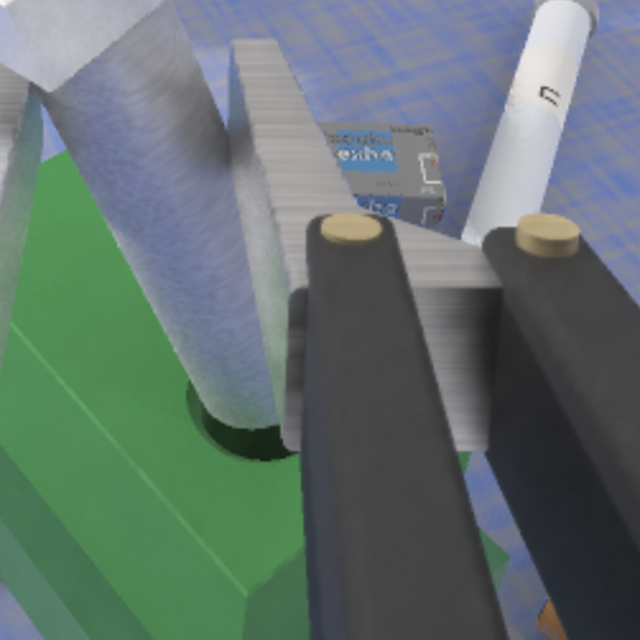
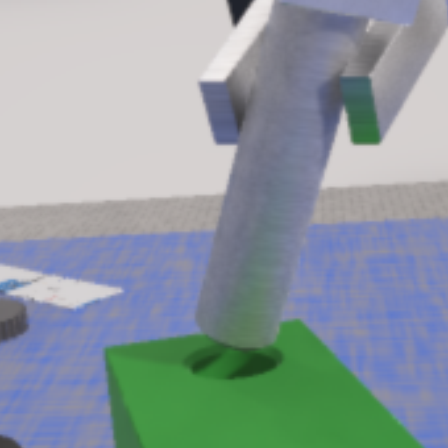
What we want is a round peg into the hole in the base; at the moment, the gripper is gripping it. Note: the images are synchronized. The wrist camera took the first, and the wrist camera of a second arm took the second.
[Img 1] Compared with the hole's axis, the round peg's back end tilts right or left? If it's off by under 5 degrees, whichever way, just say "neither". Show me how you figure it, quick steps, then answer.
Bottom at (263, 380)
50 mm back along its center line: (148, 138)
If it were straight, that would be at (289, 127)
The difference has a component of 140.2 px left
At about 8.33 px/mm, that's 140.2 / 8.33 = 16.8 mm
Its back end leans asin(16.8 / 50) = 20° that way, so its bottom points right
=> left
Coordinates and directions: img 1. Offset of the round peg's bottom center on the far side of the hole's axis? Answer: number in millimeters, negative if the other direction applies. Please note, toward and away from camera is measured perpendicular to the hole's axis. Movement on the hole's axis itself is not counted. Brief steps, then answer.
Img 1: bottom at (263, 380), hole at (261, 397)
Img 2: bottom at (233, 333), hole at (233, 359)
Let g be the gap along the axis, d the offset away from img 1's camera, and s the offset to the right in img 1
s ≈ 0.1 mm
In img 1 it looks 2.4 mm out along the axis: 0.57 g + 0.82 d = 2.4
In img 2 it looks 5.8 mm out along the axis: 0.93 g - 0.29 d + 0.21 s = 5.8
Solving: g = 5.9 mm, d = -1.1 mm
=> -1.1
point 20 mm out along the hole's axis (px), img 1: (270, 311)
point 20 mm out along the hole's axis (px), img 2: (226, 272)
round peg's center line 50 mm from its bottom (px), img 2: (292, 117)
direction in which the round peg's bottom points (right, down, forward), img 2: [-0.21, 0.86, 0.47]
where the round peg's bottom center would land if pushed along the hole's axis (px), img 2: (235, 358)
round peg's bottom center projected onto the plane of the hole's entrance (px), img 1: (261, 403)
